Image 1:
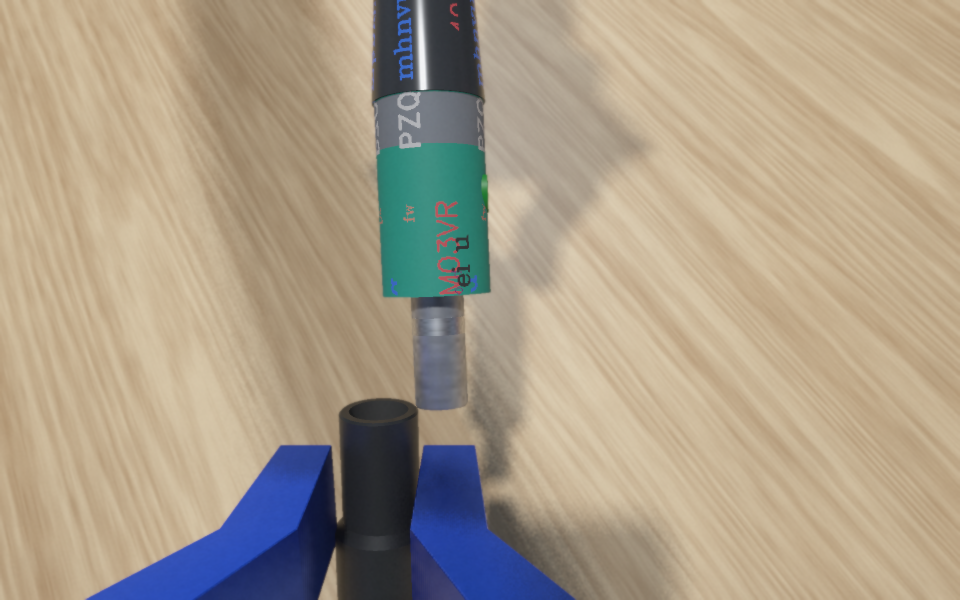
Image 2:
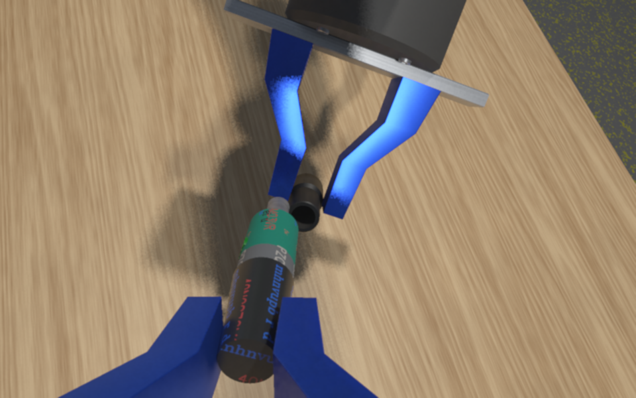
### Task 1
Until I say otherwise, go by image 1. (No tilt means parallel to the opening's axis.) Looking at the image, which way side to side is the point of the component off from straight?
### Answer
Right
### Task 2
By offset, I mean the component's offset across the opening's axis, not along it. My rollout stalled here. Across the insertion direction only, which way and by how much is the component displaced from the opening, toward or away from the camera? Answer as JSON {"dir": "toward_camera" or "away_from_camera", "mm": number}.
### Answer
{"dir": "toward_camera", "mm": 2.8}
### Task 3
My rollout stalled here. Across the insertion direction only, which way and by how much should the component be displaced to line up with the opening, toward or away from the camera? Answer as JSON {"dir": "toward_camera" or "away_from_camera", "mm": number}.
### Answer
{"dir": "away_from_camera", "mm": 2.8}
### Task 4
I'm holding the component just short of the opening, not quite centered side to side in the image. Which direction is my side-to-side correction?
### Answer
Leftward.
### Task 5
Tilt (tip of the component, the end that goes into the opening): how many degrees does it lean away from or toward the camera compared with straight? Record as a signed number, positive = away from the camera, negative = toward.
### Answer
-8°
